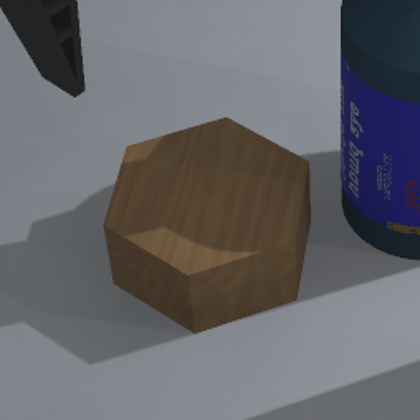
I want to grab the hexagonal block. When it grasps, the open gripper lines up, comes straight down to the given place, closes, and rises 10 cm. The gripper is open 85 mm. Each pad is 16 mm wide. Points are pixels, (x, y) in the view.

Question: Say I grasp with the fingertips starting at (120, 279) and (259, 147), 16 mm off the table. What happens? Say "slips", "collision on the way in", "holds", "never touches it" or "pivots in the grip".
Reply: holds
